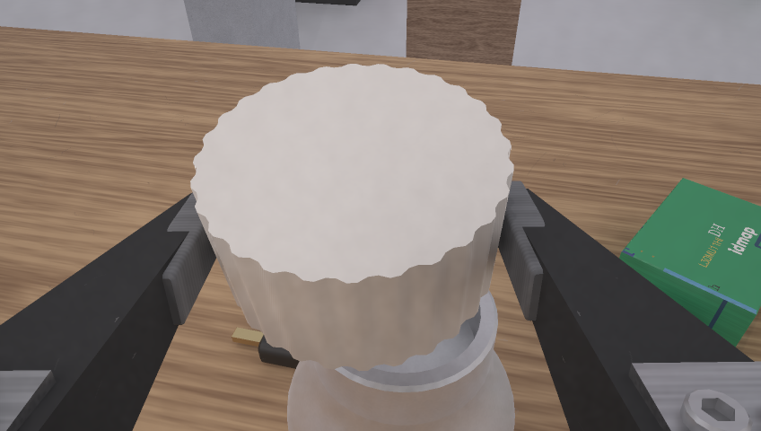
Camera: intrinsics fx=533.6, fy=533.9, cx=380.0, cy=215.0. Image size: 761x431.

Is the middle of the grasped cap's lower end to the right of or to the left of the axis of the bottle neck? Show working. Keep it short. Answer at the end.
Lower end at (361, 248), bottle neck at (402, 306)
Gap along the axis ≈ 30.7 mm
Pushed straight on, it lands at (365, 338)
Its miss has a component of 37.1 px to the left
Scale that way ≈ 3.84 px/mm
Offset = 37.1 / 3.84 = 9.7 mm
Answer: left
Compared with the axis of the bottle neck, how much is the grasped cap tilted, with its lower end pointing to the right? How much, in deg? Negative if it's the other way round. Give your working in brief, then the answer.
Lower end at (361, 248)
20 mm back along its center line: (355, 182)
If it were straight, that would be at (358, 172)
The difference has a component of 2.7 px to the left
At about 5.23 px/mm, that's 2.7 / 5.23 = 0.5 mm
Its back end leans asin(0.5 / 20) = 1° that way, so its lower end points to the right
Answer: 1
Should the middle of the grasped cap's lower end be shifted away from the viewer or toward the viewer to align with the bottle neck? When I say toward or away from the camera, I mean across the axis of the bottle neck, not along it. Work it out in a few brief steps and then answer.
Lower end at (361, 248), bottle neck at (402, 306)
Gap along the axis ≈ 30.7 mm
Pushed straight on, it lands at (365, 338)
Its miss has a component of 31.6 px toward the viewer
Scale that way ≈ 3.0 px/mm
Offset = 31.6 / 3.0 = 10.5 mm
Answer: away
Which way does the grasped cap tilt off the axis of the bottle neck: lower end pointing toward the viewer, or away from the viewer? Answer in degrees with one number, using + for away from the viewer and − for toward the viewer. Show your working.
Lower end at (361, 248)
20 mm back along its center line: (355, 182)
If it were straight, that would be at (358, 172)
The difference has a component of 9.6 px toward the viewer
At about 2.99 px/mm, that's 9.6 / 2.99 = 3.2 mm
Its back end leans asin(3.2 / 20) = 9° that way, so its lower end points away from the viewer
Answer: 9
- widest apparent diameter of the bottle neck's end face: 183 px
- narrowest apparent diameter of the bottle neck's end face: 139 px
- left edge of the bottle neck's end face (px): (311, 307)
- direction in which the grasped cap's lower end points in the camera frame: [0.04, 0.67, 0.74]
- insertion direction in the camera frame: [0.01, 0.78, 0.63]
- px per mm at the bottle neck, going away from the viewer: 2.8
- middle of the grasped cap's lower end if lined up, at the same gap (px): (404, 217)
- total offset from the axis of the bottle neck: 14.3 mm
